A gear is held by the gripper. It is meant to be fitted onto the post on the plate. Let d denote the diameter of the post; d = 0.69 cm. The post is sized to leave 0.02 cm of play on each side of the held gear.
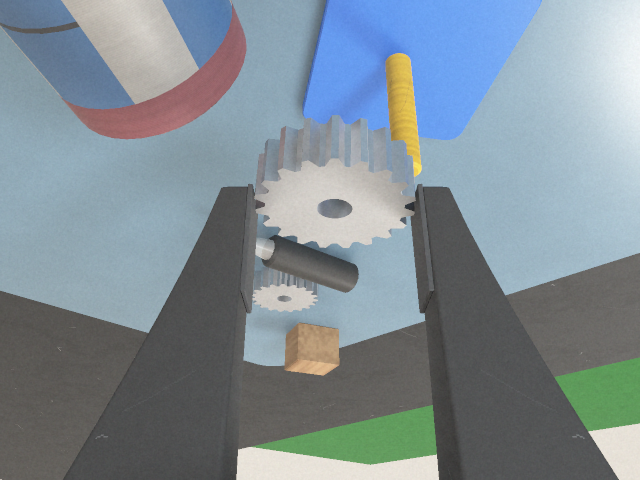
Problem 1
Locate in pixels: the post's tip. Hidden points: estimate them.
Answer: (407,172)
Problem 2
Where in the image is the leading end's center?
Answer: (335,168)
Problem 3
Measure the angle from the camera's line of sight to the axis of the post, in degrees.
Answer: 53°
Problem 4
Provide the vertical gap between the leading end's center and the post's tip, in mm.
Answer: 7.2 mm
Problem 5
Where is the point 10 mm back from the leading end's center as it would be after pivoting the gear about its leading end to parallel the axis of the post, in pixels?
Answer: (335,207)
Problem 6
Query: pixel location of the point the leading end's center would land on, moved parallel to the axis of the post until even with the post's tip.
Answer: (335,142)
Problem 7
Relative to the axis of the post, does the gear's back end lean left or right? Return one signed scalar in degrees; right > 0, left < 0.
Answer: -1
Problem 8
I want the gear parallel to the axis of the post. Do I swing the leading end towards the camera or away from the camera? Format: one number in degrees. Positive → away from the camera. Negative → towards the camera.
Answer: 0
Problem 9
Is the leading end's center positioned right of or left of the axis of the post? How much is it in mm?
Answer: left, 16.0 mm
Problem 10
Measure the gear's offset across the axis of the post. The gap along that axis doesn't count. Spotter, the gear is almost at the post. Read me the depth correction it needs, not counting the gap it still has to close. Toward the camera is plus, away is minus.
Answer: -12.6 mm
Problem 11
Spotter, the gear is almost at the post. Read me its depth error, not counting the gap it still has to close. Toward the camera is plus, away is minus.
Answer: +12.6 mm
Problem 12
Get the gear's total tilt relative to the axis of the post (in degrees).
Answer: 1°
